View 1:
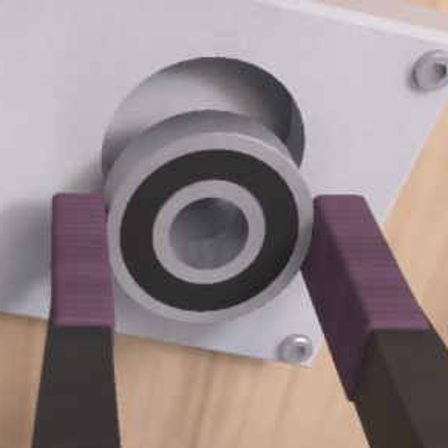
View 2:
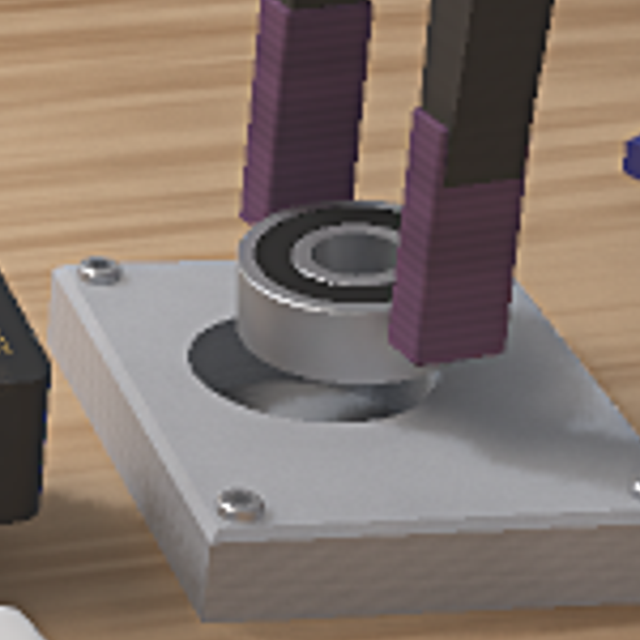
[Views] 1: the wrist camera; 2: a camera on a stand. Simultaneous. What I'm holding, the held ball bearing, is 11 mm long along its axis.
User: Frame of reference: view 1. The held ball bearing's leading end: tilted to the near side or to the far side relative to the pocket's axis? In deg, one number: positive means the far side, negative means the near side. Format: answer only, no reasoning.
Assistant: 6
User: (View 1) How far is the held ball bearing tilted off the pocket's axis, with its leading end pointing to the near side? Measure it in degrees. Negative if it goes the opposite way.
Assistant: -6
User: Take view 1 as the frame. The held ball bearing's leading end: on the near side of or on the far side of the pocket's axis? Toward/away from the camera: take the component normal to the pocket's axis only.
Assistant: Far side
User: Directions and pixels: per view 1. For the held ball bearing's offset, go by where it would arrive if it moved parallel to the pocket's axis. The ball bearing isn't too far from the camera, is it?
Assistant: Yes, it is.
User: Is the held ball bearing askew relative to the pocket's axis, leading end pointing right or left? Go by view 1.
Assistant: Left
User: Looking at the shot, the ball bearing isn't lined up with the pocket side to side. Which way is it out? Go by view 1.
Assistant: Left
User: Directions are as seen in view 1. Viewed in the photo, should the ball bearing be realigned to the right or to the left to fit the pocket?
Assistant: Right
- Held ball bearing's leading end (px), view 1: (200,206)
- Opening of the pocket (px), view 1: (202,155)
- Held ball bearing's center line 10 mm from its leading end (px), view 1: (207,231)
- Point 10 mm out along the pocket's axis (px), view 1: (209,183)
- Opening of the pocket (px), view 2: (310,366)
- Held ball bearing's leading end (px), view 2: (356,324)
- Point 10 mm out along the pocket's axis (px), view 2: (316,302)
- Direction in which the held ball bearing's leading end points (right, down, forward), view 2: [0.05, 0.92, 0.39]
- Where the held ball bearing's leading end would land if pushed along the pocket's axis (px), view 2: (352,361)
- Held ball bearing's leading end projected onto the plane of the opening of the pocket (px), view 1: (196,190)
